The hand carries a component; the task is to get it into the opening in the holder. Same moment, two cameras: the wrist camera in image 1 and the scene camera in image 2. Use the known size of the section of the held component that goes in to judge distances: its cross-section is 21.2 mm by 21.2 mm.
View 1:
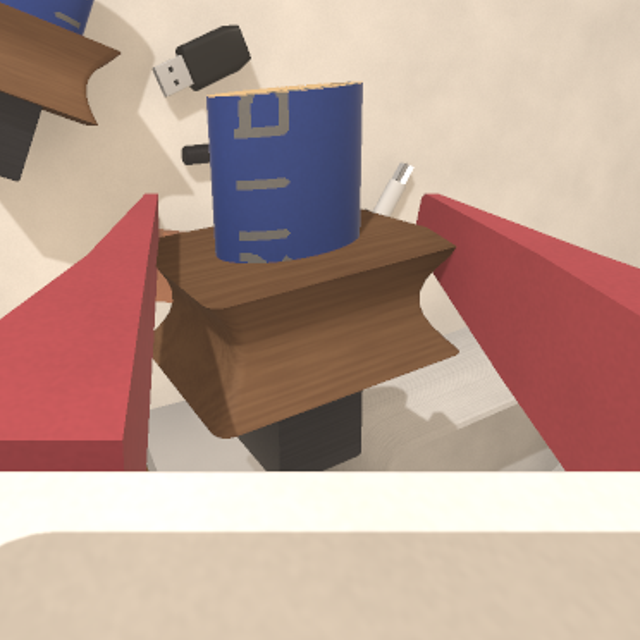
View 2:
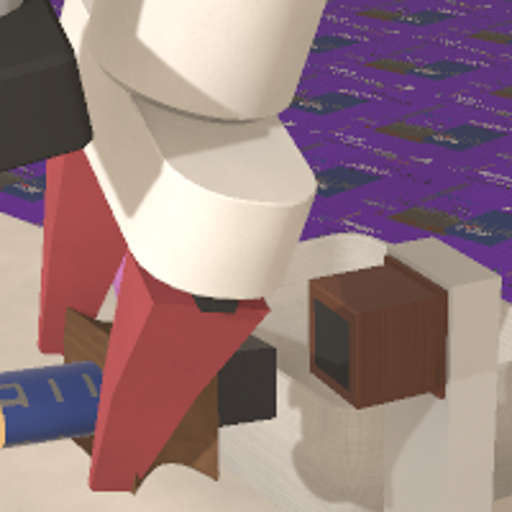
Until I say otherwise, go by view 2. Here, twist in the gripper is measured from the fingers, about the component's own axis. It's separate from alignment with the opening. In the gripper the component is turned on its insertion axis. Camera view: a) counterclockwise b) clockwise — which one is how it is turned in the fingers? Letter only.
a

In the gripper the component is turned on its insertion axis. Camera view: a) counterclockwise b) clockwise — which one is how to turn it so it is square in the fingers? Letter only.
b

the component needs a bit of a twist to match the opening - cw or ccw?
cw

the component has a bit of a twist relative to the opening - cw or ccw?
ccw

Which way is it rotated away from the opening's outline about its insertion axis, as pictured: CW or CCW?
CCW

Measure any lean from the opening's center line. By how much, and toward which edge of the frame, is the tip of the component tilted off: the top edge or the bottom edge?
4° toward the bottom edge

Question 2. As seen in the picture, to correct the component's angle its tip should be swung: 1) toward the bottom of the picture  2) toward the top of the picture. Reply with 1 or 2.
2

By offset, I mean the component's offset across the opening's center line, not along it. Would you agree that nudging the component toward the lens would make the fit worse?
No

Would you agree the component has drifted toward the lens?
No

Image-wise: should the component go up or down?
Up

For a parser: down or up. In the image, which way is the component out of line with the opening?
down
